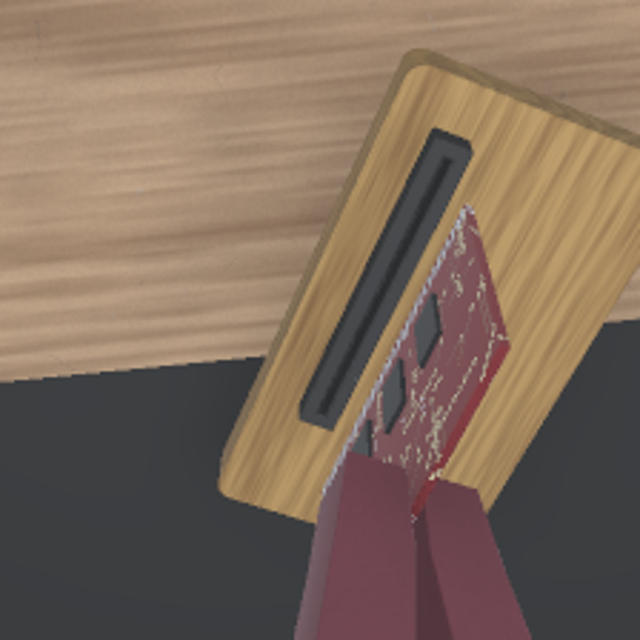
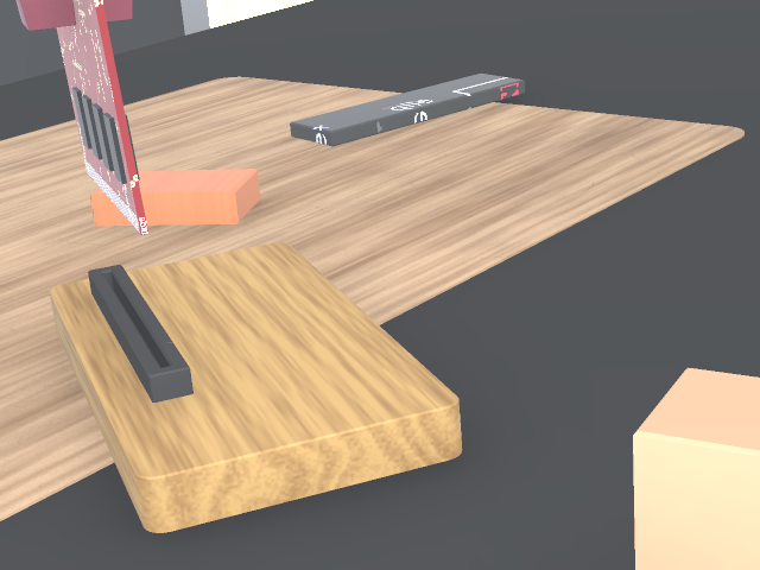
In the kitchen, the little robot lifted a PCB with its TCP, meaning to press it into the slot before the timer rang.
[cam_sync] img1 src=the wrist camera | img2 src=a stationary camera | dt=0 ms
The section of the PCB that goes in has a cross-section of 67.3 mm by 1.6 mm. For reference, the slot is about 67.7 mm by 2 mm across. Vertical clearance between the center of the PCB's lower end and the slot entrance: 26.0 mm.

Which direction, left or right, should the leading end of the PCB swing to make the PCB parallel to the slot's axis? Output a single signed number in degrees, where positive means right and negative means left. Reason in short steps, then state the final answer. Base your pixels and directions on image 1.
Leading end at (392, 357)
30 mm back along its center line: (398, 455)
If it were straight, that would be at (402, 463)
The difference has a component of 2.9 px left
At about 6.2 px/mm, that's 2.9 / 6.2 = 0.5 mm
Its rear end leans asin(0.5 / 30) = 1° that way, so its leading end points right
Answer: -1

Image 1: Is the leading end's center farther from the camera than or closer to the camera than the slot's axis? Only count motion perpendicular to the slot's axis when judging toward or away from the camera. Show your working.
Image 1: leading end at (392, 357), slot at (380, 295)
Image 2: leading end at (115, 201), slot at (133, 313)
Let g be the gap along the axis, d the offset away from image 1's camera, and s the offset to the right in image 1
s ≈ 1.2 mm
In image 1 it looks 11.7 mm out along the axis: 0.52 g + 0.86 d = 11.7
In image 2 it looks 25.3 mm out along the axis: 0.94 g - 0.28 d + 0.2 s = 25.3
Solving: g = 26.0 mm, d = -2.1 mm
Answer: closer

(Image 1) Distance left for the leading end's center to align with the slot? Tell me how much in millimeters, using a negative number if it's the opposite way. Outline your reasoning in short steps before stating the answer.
Leading end at (392, 357), slot at (380, 295)
Gap along the axis ≈ 26.0 mm
Pushed straight in, it lands at (385, 286)
Its miss has a component of 5.8 px right
Scale that way ≈ 4.74 px/mm
Offset = 5.8 / 4.74 = 1.2 mm
Answer: 1.2

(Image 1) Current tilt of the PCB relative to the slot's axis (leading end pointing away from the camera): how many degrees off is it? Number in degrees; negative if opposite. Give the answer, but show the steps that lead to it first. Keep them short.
Leading end at (392, 357)
30 mm back along its center line: (398, 455)
If it were straight, that would be at (402, 463)
The difference has a component of 8.5 px closer to the camera
At about 4.89 px/mm, that's 8.5 / 4.89 = 1.7 mm
Its rear end leans asin(1.7 / 30) = 3° that way, so its leading end points farther from the camera
Answer: 3
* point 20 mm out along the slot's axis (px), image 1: (385, 349)
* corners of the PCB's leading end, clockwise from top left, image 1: (461, 209), (469, 212), (331, 488), (323, 486)
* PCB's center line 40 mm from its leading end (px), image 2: (77, 20)
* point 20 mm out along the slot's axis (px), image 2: (120, 229)
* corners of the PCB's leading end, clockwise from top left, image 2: (88, 175), (94, 173), (147, 232), (139, 234)
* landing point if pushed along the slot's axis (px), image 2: (131, 310)

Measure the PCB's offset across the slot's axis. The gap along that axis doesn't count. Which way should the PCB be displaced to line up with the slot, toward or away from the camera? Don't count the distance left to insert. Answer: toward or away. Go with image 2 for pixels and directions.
toward
